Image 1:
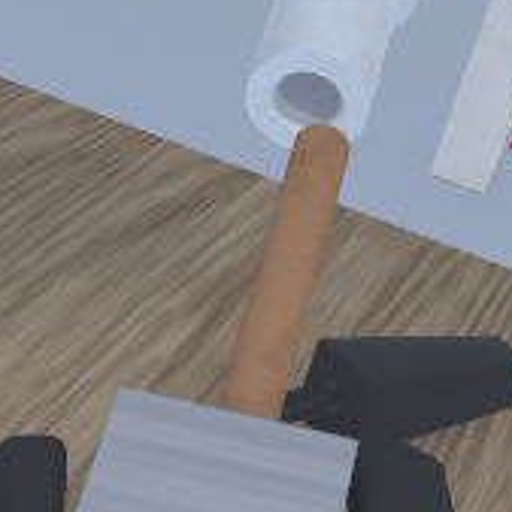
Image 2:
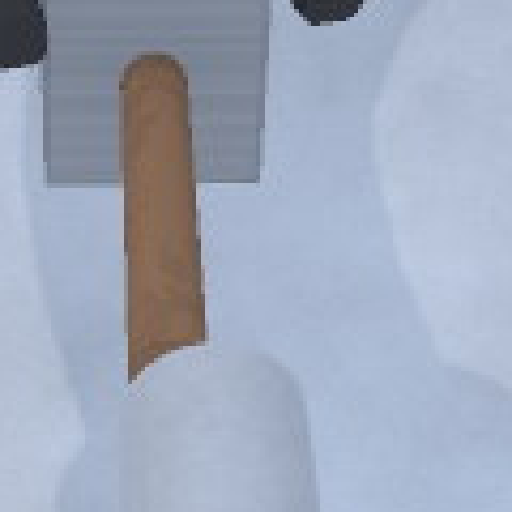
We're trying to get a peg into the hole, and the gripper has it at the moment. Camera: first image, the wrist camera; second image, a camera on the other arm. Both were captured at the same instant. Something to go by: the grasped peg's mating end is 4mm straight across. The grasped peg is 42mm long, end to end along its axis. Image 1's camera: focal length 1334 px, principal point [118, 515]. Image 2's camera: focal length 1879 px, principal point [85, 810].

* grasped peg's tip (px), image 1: [322, 146]
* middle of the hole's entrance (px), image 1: [306, 103]
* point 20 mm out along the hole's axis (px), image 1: [247, 302]
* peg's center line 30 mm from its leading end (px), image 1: [227, 481]
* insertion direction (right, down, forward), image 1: [0.27, -0.81, 0.52]
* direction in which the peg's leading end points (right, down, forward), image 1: [0.27, -0.81, 0.52]
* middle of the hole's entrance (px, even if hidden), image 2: [212, 424]
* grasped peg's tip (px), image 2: [168, 373]
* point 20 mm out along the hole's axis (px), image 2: [195, 205]
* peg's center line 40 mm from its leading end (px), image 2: [150, 6]
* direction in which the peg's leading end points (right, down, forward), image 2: [0.00, 0.74, -0.67]
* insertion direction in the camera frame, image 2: [0.00, 0.74, -0.67]
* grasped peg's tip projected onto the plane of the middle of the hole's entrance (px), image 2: [171, 424]
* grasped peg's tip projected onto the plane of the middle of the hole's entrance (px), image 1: [332, 108]
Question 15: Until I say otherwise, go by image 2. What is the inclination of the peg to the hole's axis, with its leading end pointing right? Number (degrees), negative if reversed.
0.0
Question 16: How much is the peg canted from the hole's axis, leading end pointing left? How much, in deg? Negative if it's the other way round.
0.0
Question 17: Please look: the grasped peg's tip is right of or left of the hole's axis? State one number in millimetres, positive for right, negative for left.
-2.0
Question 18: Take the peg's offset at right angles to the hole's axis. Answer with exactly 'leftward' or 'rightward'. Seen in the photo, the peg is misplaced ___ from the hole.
leftward
